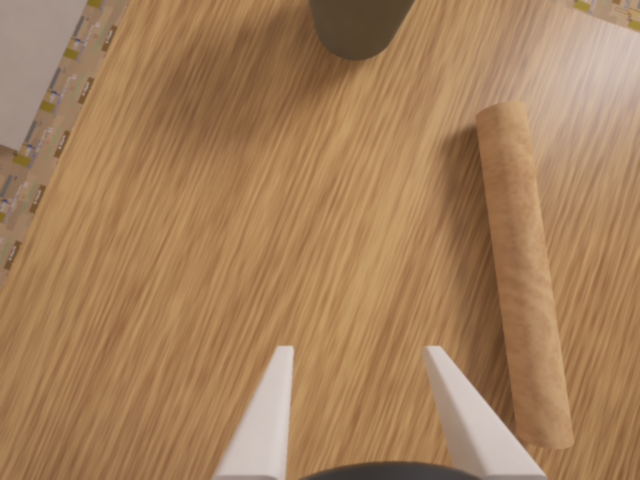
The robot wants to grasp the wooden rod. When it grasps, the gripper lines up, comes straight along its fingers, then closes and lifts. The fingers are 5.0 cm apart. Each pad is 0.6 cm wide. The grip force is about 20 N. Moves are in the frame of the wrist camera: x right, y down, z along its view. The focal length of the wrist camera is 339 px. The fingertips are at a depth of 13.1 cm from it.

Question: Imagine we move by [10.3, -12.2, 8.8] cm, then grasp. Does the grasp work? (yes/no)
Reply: yes
